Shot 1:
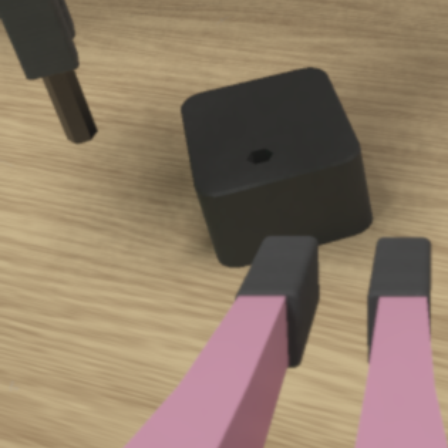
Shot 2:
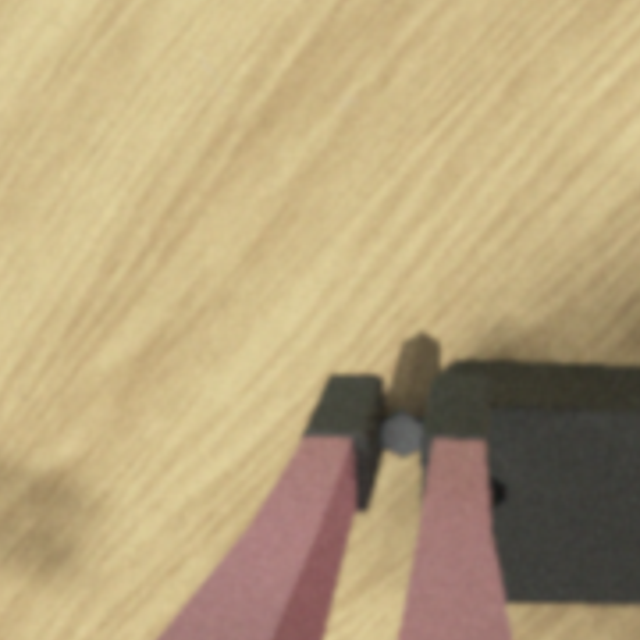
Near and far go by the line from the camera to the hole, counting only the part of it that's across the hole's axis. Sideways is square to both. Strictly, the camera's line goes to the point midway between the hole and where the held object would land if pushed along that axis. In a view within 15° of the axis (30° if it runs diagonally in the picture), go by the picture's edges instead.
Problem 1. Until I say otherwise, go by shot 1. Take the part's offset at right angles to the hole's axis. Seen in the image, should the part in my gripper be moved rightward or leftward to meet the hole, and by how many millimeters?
Rightward, 41 mm

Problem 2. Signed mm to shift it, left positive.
-41 mm

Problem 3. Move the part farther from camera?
Yes
